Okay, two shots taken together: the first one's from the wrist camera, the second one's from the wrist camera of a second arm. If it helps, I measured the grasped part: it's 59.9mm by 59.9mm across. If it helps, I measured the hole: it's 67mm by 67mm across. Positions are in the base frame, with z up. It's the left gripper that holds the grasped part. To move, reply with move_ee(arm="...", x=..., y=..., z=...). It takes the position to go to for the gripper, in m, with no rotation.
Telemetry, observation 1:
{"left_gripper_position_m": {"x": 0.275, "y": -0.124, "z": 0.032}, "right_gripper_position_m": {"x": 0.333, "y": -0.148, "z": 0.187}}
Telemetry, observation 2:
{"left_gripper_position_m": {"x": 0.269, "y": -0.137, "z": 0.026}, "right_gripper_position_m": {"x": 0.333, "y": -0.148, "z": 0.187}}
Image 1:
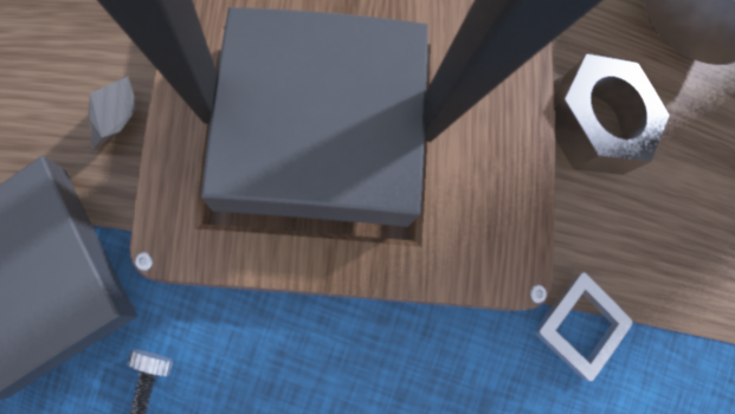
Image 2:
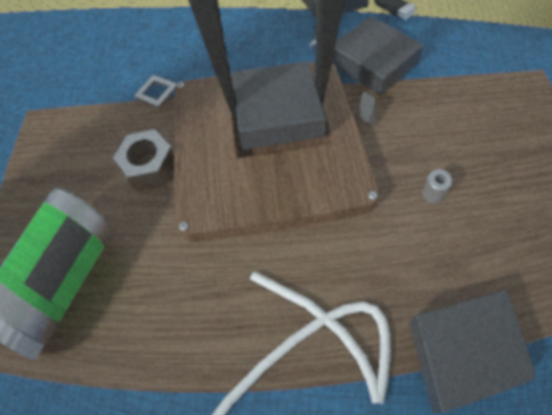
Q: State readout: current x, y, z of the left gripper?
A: {"x": 0.269, "y": -0.137, "z": 0.026}
